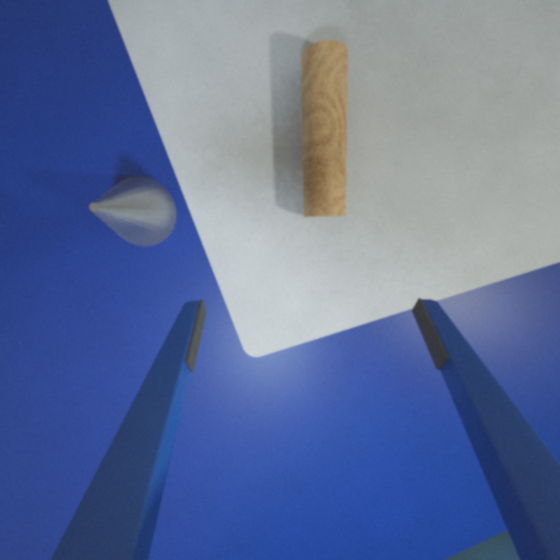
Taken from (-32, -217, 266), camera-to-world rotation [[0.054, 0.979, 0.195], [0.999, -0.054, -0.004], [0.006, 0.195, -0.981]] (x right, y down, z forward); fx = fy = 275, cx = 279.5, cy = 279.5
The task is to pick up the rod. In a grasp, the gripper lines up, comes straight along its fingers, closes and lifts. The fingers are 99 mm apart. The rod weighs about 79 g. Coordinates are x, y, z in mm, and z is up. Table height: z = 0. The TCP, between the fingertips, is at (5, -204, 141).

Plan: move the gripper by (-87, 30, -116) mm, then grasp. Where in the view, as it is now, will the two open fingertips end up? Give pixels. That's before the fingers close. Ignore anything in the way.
(266, 161) and (386, 161)

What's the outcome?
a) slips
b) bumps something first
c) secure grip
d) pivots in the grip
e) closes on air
c
